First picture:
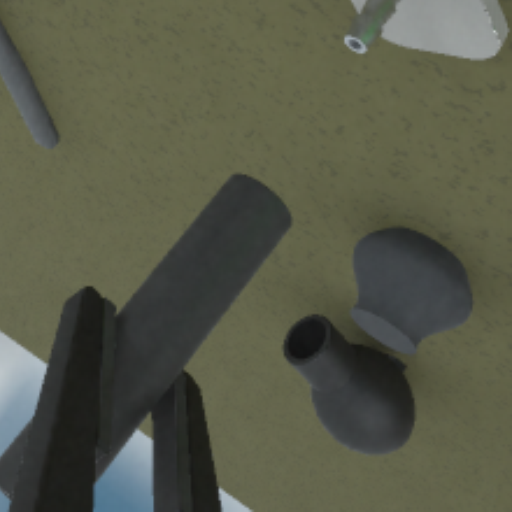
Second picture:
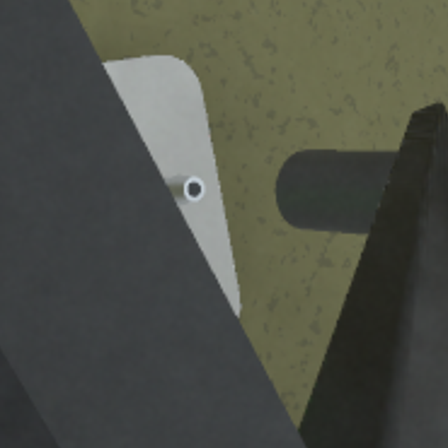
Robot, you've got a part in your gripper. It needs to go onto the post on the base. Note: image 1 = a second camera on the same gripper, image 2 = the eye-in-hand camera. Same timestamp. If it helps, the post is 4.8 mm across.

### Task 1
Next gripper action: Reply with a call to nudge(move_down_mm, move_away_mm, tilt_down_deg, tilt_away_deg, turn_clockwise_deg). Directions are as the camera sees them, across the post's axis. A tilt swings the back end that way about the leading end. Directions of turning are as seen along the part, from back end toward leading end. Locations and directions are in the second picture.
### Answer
nudge(-1.3, 2.1, -5, -2, 0)

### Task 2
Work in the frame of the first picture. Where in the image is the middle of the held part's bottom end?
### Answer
(261, 199)

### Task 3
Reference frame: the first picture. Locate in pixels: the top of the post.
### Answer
(355, 44)

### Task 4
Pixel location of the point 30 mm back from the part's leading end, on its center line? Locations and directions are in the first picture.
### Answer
(120, 378)

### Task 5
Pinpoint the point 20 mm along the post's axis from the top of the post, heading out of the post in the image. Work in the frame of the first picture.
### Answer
(286, 147)

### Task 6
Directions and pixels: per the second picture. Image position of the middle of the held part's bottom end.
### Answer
(304, 189)

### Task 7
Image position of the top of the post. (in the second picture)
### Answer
(194, 189)

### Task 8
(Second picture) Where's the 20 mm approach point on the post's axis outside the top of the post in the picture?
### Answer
(274, 182)

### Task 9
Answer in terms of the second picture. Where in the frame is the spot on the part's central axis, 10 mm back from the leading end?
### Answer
(357, 192)

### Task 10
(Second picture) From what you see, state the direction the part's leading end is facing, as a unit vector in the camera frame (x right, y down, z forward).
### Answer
[-0.74, 0.05, 0.67]

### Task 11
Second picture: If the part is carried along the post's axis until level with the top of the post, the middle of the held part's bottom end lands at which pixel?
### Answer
(182, 198)

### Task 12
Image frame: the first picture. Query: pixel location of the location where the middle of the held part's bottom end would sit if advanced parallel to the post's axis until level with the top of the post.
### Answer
(365, 42)

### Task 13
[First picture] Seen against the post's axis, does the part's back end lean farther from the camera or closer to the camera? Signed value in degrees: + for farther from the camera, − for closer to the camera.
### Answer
-3
